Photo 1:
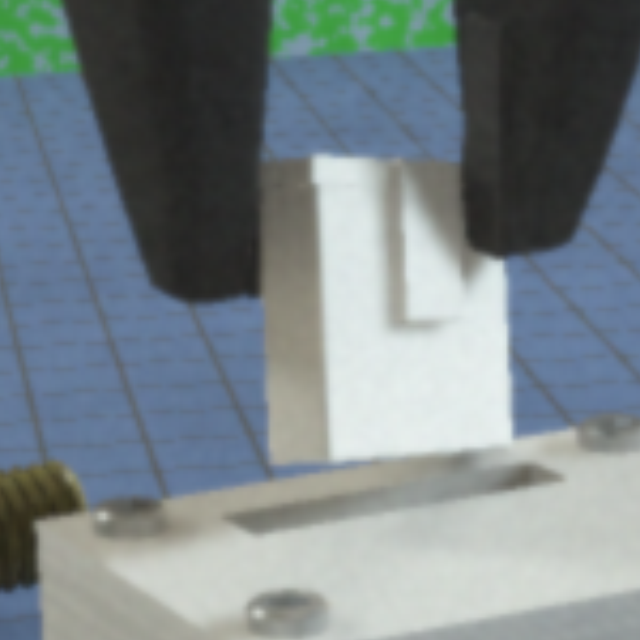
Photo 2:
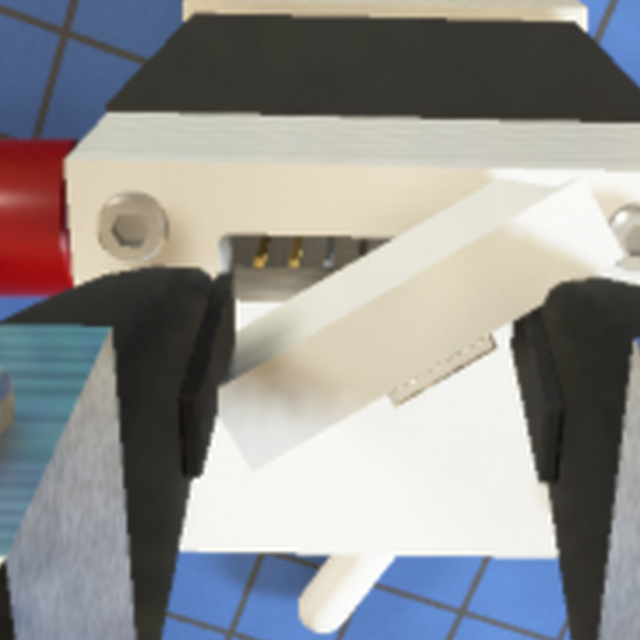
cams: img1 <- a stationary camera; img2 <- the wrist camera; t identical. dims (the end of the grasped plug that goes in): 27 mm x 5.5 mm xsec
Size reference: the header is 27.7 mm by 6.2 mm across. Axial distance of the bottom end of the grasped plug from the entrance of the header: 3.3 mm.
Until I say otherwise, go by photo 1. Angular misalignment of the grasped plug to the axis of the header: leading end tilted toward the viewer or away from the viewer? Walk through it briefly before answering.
If it were straight, the grasped plug would be seen about 74° from end-on
It's seen about 89° from end-on
Its tail end leans 89 - 74 = 15° away from the viewer, so its leading end points toward the viewer
Answer: Toward

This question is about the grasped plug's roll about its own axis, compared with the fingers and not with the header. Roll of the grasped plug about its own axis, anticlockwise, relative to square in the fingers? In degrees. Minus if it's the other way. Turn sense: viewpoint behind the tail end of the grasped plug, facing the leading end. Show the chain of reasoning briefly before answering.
Across its leading end, its midline runs from (364, 457) to (425, 455)
Square in the fingers, that would run from (378, 456) to (411, 456)
So it's rolled about 31° anticlockwise
Answer: 31

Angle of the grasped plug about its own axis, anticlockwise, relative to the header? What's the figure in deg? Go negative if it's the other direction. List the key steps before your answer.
Across its leading end, its midline runs from (364, 457) to (425, 455)
Matched to the header, that would run from (378, 456) to (412, 456)
So it's rolled about 30° anticlockwise
Answer: 30
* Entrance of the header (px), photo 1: (396, 497)
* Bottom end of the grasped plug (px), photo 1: (395, 456)
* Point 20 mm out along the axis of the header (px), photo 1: (389, 246)
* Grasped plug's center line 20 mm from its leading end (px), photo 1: (383, 198)
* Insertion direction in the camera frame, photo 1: [0.07, 0.96, 0.26]
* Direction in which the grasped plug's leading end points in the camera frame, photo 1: [0.04, 1.00, 0.00]
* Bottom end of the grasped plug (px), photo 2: (379, 284)
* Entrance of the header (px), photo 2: (379, 271)
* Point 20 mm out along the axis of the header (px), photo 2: (379, 366)
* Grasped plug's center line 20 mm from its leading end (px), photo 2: (412, 319)
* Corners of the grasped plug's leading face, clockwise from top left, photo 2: (222, 337), (503, 175), (534, 232), (256, 393)
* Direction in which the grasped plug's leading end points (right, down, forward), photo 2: [-0.11, -0.13, 0.98]
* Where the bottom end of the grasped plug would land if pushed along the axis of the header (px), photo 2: (379, 271)
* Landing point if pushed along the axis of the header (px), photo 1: (396, 497)
